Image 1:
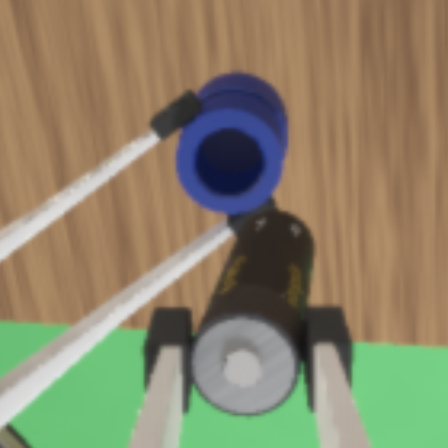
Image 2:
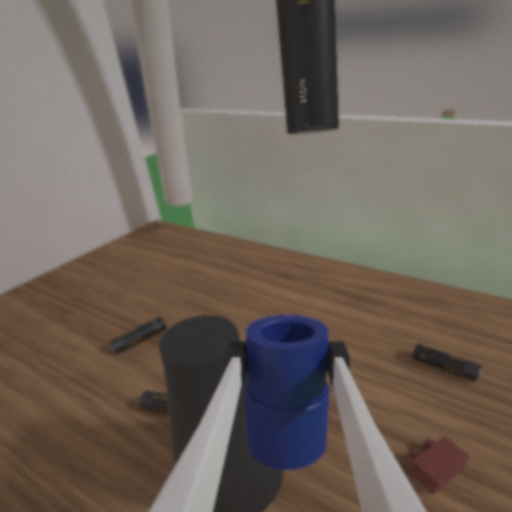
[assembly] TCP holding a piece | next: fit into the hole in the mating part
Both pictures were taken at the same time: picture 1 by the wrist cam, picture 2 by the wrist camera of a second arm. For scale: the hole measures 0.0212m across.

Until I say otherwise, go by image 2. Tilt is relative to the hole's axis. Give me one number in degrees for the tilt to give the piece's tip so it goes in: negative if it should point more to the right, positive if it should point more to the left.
+5°
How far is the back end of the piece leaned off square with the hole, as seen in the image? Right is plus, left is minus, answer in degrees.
-5°
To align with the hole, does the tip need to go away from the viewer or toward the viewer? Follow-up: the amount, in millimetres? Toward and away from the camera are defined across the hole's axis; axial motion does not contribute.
11.8 mm toward
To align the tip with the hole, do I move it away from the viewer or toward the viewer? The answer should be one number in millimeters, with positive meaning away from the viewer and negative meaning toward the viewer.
-11.8
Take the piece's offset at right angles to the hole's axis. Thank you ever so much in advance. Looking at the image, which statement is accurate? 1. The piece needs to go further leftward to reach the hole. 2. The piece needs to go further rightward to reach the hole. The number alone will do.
1
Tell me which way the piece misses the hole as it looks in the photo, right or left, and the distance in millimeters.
Right, 8.7 millimeters
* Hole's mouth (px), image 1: (229, 162)
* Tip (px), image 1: (275, 247)
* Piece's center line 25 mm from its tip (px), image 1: (265, 284)
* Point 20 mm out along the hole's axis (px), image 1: (224, 181)
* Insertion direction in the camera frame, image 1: [0.03, -0.36, 0.93]
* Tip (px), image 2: (313, 132)
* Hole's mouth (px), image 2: (287, 330)
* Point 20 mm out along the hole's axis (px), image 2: (287, 281)
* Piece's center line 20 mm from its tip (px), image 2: (309, 64)
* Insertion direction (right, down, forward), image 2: [0.00, 0.92, 0.39]
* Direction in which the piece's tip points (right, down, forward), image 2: [0.09, 0.91, 0.41]
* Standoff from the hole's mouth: 70.7 mm
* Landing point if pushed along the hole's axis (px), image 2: (308, 318)
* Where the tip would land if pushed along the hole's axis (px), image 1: (277, 164)
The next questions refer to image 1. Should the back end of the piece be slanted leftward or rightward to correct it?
It should be slanted rightward.
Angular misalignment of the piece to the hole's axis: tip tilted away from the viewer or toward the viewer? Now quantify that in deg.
3° away
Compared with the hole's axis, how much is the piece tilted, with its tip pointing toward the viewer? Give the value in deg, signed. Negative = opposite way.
-3
